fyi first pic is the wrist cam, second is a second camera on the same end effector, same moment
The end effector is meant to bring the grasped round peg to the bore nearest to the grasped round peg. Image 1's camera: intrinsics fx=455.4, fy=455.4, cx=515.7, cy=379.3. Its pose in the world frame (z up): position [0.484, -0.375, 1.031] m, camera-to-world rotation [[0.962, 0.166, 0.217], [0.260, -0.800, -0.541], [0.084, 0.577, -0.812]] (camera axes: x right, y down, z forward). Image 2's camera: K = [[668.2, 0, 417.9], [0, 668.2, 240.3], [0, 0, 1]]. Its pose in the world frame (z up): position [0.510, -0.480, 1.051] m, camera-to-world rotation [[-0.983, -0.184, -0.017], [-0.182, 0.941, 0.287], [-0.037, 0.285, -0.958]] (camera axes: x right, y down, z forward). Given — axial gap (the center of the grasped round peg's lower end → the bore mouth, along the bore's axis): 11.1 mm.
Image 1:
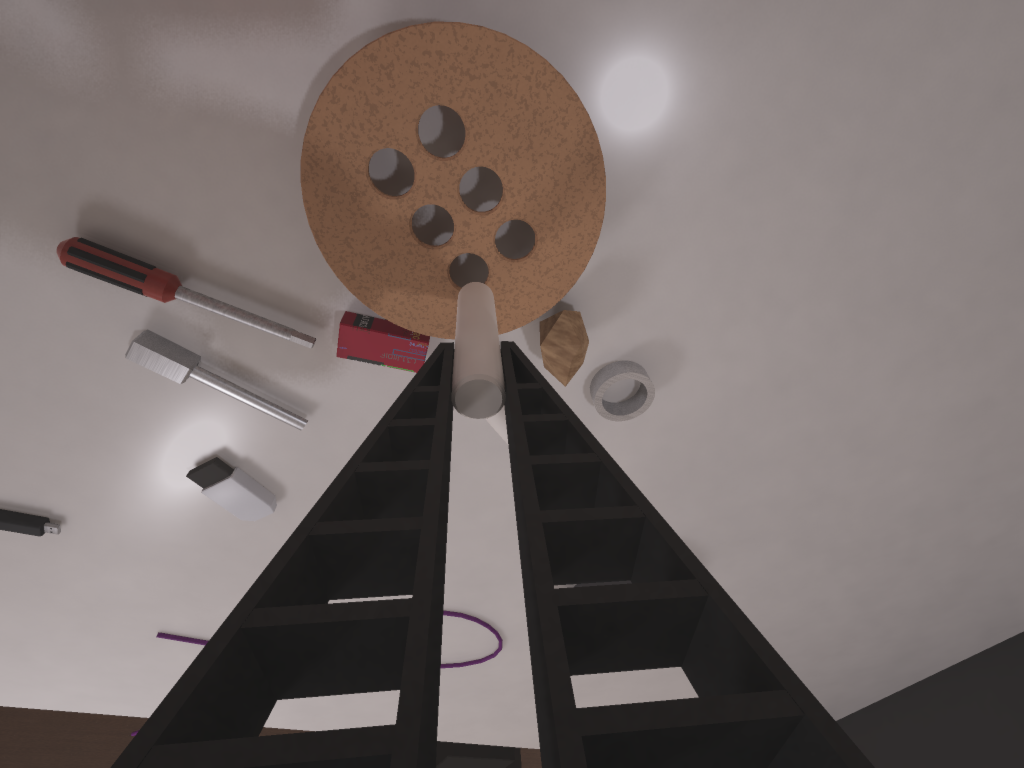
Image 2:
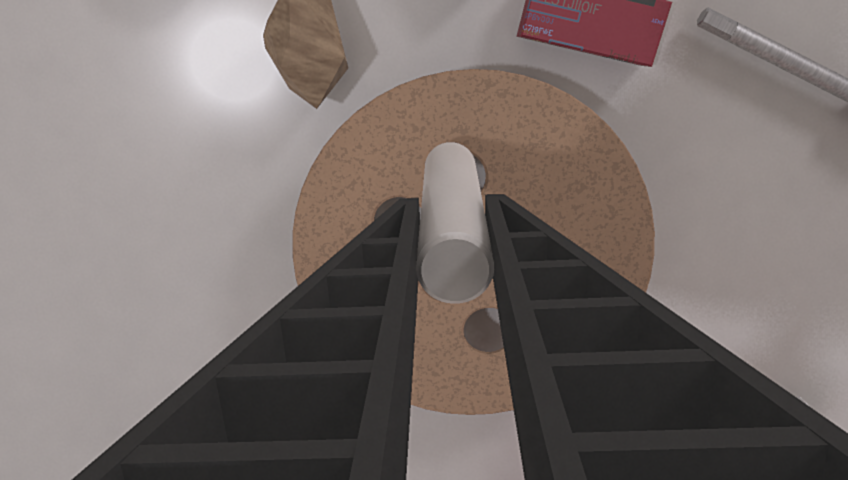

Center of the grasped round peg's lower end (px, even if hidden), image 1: (475, 298)
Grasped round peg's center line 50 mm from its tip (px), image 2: (453, 229)
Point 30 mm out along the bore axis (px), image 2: (461, 202)
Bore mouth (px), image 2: (458, 178)
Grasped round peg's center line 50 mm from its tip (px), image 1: (477, 360)
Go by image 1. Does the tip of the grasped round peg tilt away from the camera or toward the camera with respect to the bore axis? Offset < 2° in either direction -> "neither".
Away
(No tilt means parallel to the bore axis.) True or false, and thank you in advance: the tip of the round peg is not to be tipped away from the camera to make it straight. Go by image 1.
True
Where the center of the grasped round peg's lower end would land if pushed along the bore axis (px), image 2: (449, 159)
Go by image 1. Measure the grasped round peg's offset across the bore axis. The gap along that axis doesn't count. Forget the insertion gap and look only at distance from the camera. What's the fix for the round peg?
Move it toward the camera.
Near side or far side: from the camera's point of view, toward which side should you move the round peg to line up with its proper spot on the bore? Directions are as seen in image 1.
Near side
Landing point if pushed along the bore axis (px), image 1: (475, 286)
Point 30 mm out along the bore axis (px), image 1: (469, 307)
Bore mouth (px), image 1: (469, 273)
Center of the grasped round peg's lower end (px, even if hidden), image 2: (450, 166)
